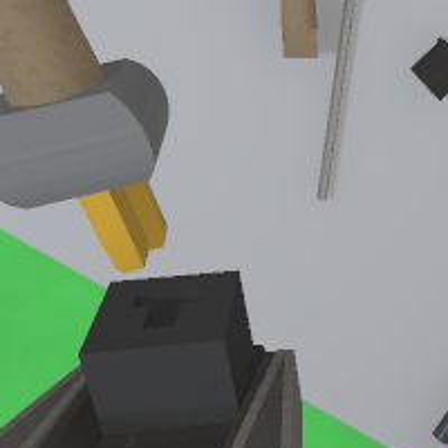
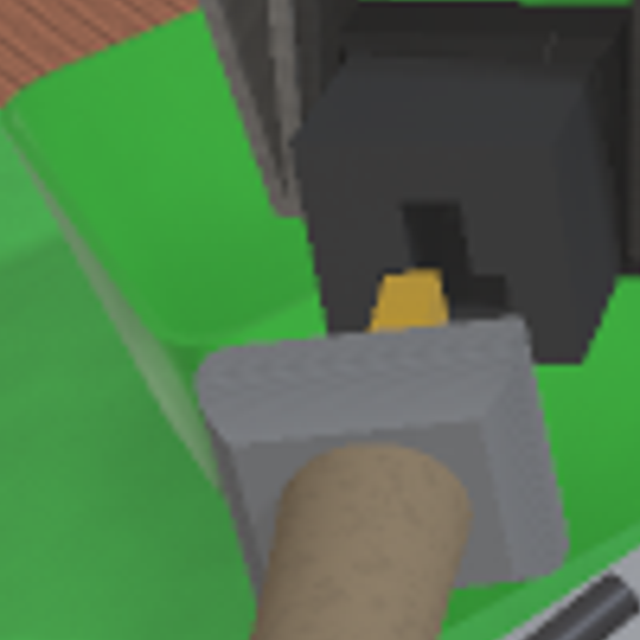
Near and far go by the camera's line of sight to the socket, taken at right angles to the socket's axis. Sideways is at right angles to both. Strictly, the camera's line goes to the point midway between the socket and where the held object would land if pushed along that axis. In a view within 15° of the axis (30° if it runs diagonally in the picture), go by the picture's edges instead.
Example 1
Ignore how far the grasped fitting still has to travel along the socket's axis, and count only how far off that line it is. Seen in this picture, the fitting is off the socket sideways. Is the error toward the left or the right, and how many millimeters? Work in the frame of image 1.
Toward the left, 1.9 mm
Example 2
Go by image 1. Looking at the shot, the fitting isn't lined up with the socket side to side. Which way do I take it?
Right
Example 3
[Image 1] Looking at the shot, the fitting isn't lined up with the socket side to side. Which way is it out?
Left
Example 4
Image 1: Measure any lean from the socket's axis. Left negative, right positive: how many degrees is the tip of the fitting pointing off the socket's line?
9°
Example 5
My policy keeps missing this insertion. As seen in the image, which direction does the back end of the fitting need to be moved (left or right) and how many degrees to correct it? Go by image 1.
Right, 9 degrees
